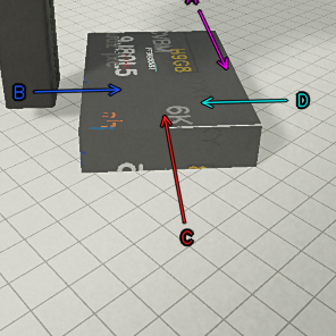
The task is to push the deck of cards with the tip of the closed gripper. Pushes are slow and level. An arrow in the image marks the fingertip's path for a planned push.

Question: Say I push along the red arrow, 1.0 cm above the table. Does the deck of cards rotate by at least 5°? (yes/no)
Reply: no
